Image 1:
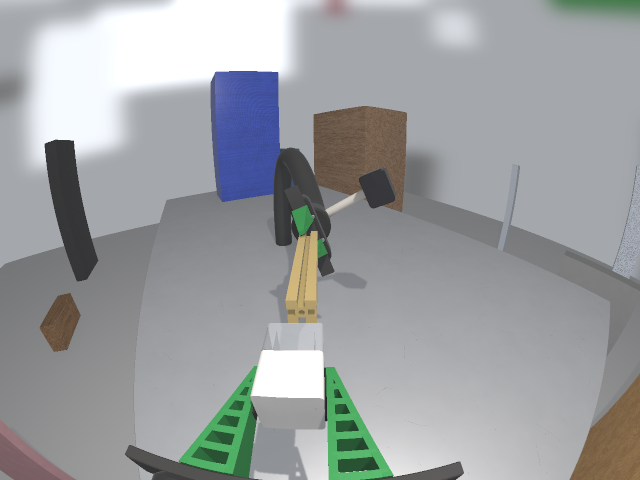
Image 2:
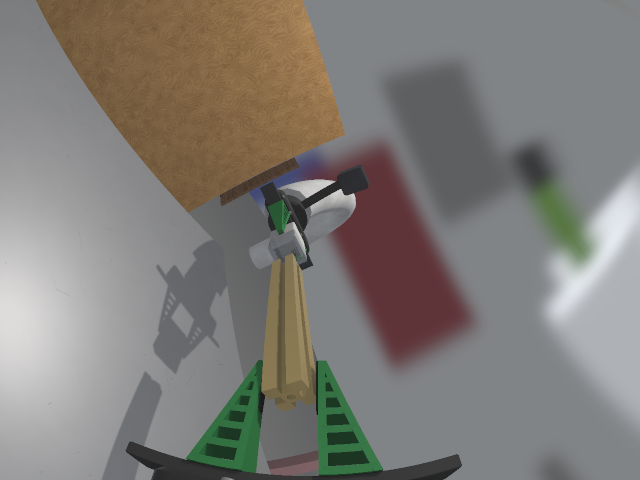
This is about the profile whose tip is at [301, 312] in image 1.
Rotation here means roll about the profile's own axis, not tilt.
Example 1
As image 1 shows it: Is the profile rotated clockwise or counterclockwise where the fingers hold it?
Clockwise
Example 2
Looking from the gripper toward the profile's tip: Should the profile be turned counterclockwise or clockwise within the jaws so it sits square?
Clockwise
